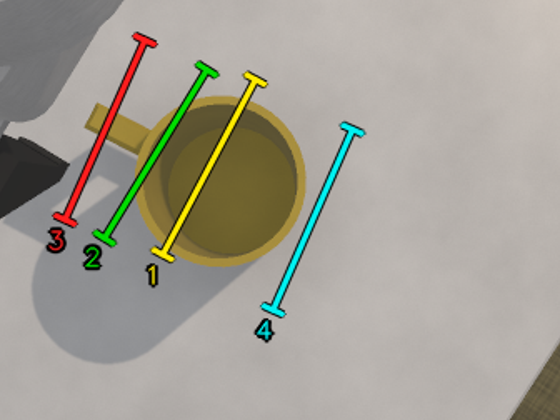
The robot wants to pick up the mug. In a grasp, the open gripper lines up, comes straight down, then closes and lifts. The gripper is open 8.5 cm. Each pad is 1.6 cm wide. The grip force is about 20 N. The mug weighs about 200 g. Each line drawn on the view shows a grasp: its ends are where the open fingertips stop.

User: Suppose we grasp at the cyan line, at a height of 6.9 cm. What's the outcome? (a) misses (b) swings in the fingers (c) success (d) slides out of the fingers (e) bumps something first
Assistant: d
